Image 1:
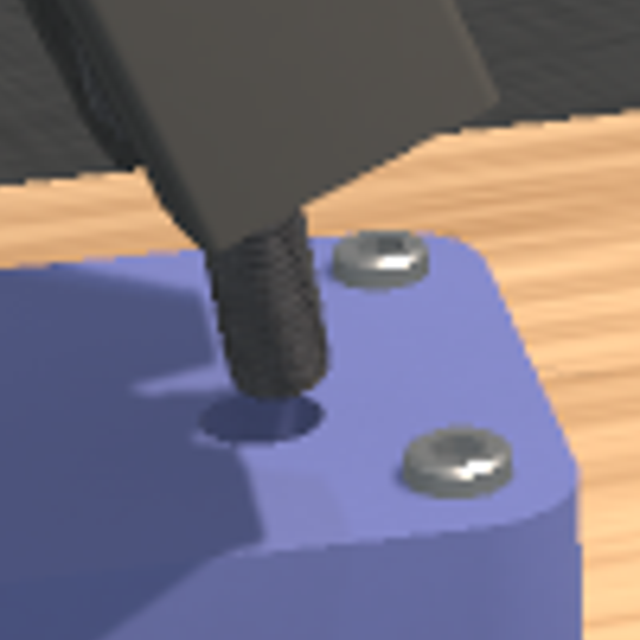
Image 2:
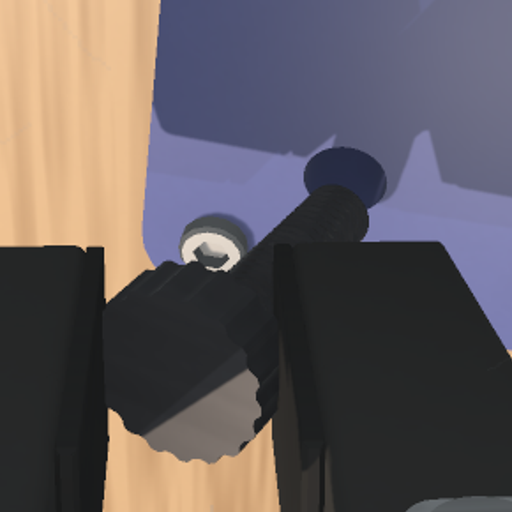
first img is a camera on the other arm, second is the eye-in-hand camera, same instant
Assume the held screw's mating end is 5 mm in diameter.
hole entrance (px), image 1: (261, 417)
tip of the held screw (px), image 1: (280, 366)
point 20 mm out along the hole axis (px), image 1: (235, 18)
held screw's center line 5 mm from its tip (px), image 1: (265, 290)
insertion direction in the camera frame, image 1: [0.01, 0.93, 0.37]
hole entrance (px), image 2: (345, 180)
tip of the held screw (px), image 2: (339, 214)
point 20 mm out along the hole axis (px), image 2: (306, 379)
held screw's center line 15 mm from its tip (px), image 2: (235, 316)
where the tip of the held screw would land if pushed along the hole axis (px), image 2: (343, 191)
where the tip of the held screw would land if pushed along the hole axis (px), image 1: (283, 415)
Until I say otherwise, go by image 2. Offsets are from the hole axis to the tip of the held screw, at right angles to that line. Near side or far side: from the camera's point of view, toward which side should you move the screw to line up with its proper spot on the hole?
Near side
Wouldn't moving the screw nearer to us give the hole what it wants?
Yes
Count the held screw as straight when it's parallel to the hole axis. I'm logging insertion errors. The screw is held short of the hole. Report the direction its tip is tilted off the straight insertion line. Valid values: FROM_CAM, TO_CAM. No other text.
FROM_CAM
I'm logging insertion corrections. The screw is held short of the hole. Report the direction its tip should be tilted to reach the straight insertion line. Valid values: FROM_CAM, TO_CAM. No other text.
TO_CAM
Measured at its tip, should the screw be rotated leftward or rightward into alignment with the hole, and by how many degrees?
Leftward, 20°
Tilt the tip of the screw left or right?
Left
